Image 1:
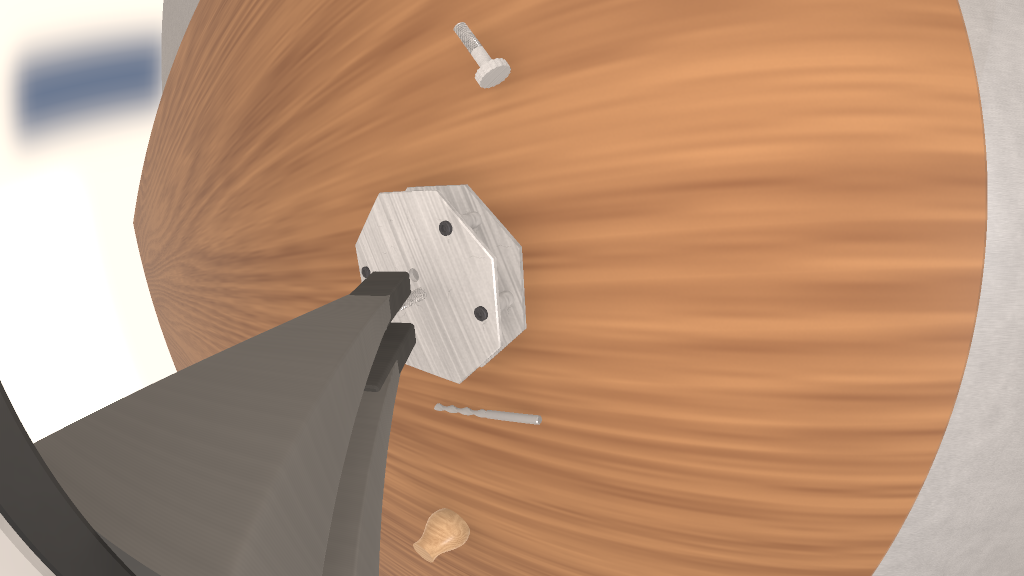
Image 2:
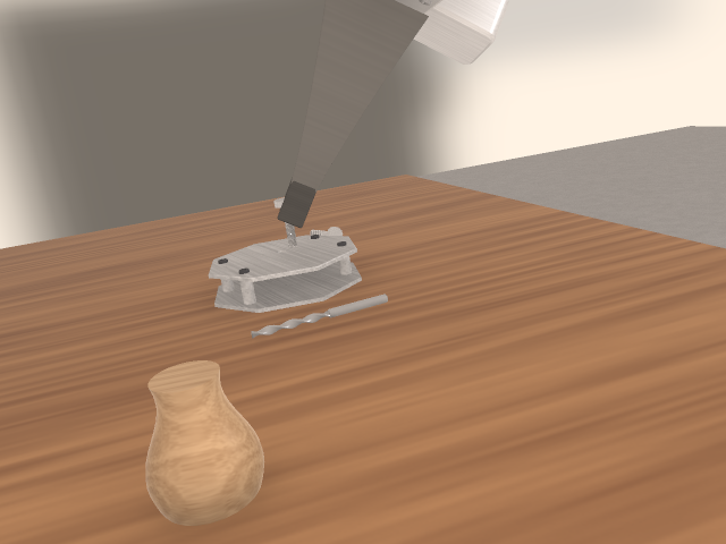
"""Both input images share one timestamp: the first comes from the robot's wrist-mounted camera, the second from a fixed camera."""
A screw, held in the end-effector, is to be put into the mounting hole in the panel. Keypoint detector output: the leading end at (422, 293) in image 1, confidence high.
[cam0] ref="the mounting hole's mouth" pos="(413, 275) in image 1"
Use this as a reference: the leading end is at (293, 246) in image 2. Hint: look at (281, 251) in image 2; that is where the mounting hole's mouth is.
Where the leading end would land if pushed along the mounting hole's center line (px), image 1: (427, 290)
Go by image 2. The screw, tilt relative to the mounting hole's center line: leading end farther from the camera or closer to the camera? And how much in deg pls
1 degree farther
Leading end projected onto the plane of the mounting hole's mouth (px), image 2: (294, 251)
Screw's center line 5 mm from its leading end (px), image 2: (291, 235)
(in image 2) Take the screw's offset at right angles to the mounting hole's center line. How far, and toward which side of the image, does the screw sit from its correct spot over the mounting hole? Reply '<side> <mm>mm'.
right 5mm
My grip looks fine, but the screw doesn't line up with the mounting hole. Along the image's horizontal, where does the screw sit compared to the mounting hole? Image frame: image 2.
To the right of it.
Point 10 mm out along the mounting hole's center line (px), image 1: (389, 284)
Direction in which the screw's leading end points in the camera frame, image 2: [0.13, 0.95, 0.29]
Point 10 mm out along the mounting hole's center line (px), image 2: (277, 229)
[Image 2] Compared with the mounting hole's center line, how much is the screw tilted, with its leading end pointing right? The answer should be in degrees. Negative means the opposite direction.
0
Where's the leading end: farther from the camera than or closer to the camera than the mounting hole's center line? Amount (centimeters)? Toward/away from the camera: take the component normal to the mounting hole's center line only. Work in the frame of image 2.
0.4 cm closer
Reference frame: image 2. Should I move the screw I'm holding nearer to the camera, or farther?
I should move it farther.
